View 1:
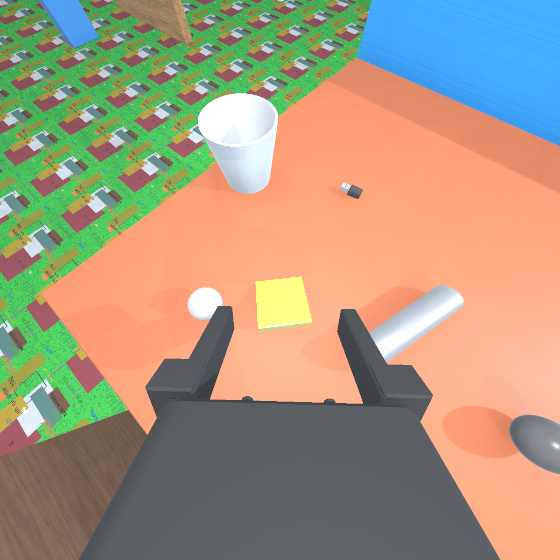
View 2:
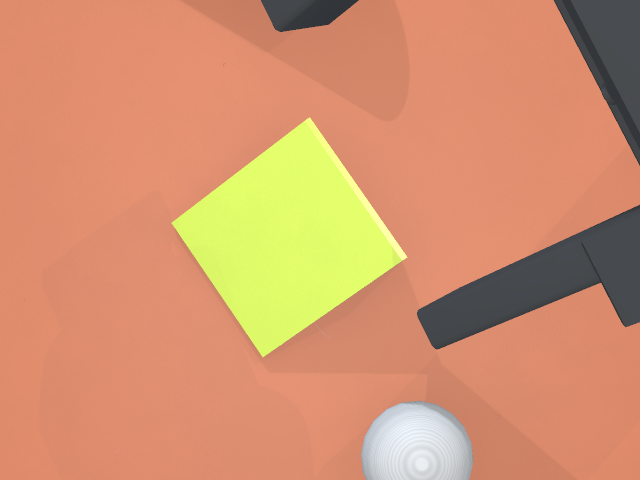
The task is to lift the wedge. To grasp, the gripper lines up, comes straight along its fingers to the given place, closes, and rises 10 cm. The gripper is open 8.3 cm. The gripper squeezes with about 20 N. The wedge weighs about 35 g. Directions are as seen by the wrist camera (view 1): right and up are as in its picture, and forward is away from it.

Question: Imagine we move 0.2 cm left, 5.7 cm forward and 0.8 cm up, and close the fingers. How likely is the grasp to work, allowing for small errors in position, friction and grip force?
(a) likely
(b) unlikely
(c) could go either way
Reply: a
